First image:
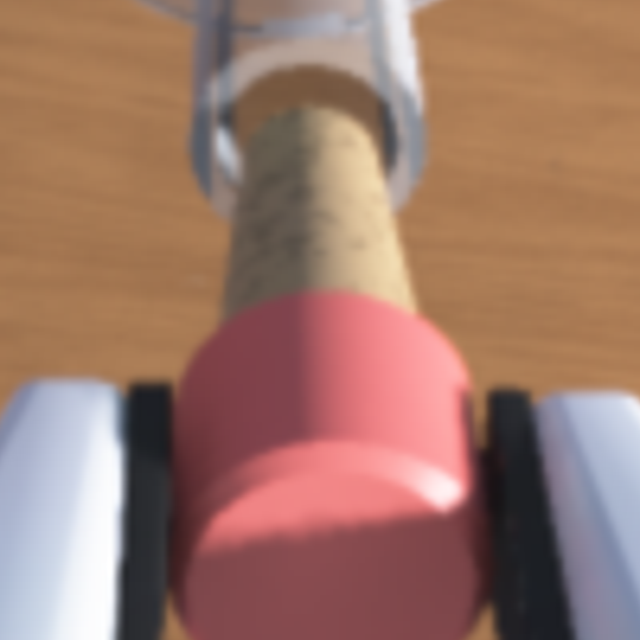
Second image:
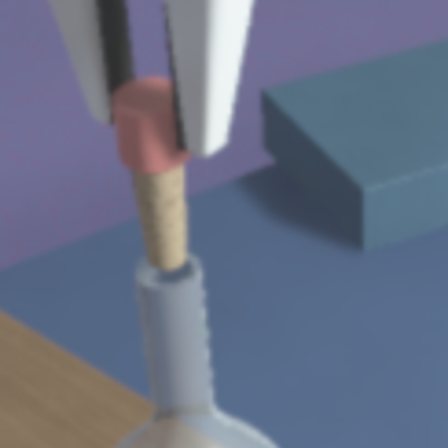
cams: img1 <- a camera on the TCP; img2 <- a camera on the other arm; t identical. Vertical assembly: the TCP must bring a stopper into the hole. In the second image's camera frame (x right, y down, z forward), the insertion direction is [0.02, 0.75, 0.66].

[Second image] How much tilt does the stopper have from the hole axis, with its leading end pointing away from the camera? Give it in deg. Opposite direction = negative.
-0.3
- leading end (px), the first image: (309, 168)
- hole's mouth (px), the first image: (308, 145)
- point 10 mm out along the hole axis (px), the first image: (312, 223)
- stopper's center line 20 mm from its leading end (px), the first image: (318, 338)
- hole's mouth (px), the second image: (167, 269)
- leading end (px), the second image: (166, 258)
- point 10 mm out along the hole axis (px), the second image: (163, 233)
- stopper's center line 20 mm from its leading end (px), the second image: (158, 184)
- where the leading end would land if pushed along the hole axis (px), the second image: (167, 269)
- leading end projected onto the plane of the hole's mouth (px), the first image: (307, 145)
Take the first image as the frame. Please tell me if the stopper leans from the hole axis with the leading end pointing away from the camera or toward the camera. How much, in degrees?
0.3° away
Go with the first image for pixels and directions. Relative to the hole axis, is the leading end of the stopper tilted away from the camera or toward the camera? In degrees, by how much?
0.3° away
